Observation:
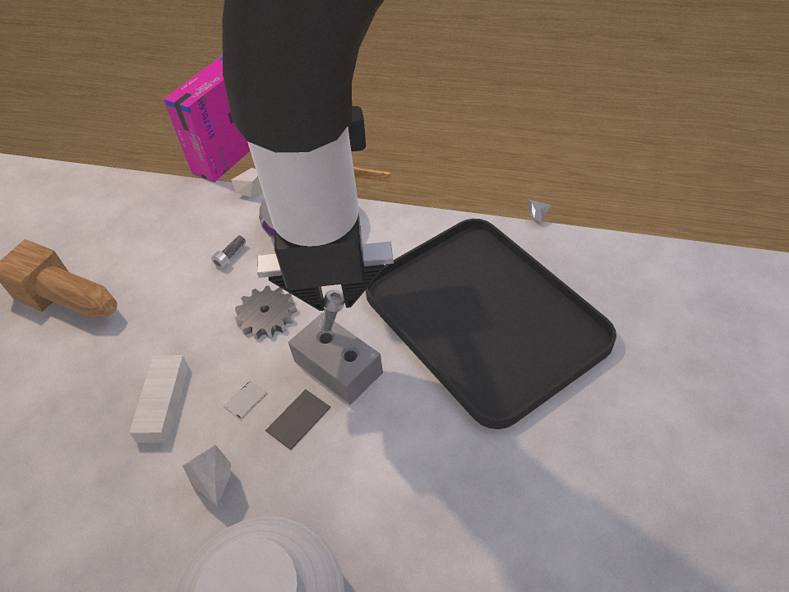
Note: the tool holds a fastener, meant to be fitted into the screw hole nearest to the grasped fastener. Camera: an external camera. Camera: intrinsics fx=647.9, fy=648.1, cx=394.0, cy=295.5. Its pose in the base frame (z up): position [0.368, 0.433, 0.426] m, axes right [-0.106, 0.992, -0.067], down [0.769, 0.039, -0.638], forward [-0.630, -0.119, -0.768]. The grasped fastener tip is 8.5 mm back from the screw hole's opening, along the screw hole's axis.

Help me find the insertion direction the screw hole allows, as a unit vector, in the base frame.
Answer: [0.00, 0.00, -1.00]
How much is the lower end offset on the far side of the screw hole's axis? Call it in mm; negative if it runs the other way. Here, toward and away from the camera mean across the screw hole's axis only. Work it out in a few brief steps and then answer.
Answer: Lower end at [325, 327], screw hole at [325, 336]
Gap along the axis ≈ 8.5 mm
Pushed straight in, it lands at [327, 334]
Its miss has a component of 2.2 px away from the camera
Scale that way ≈ 1.03 px/mm
Offset = 2.2 / 1.03 = 2.1 mm
=> 2.1
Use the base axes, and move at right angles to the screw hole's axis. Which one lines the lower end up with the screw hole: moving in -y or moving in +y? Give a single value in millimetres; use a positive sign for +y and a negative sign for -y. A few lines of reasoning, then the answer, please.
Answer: Move right ≈ -1.6 mm, along [-0.36, 0.93, 0.00]
Move away from the camera ≈ -2.2 mm, along [-0.93, -0.36, 0.00]
y: -1.6 × 0.93 + -2.2 × -0.36 = -0.7 mm
=> -0.7
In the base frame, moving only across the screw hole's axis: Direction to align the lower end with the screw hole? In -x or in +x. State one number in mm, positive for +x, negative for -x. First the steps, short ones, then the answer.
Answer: Move right ≈ -1.6 mm, along [-0.36, 0.93, 0.00]
Move away from the camera ≈ -2.2 mm, along [-0.93, -0.36, 0.00]
x: -1.6 × -0.36 + -2.2 × -0.93 = 2.6 mm
=> 2.6
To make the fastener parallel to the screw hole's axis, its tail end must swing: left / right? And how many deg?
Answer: 21° left
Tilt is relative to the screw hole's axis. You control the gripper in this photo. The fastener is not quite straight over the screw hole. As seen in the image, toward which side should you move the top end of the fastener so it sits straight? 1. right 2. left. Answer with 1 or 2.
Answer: 2
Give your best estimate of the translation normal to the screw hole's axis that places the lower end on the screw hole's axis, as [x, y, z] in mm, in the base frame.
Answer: [2.6, -0.7, 0.0]
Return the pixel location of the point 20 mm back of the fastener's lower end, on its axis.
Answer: [331, 310]
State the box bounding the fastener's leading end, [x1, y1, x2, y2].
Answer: [319, 322, 331, 332]
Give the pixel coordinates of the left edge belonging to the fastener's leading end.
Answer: [319, 327]
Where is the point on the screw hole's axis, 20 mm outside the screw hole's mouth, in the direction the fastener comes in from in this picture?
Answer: [321, 321]
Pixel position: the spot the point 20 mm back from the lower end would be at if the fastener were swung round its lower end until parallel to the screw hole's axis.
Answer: [321, 311]
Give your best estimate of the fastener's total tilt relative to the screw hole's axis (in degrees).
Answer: 21
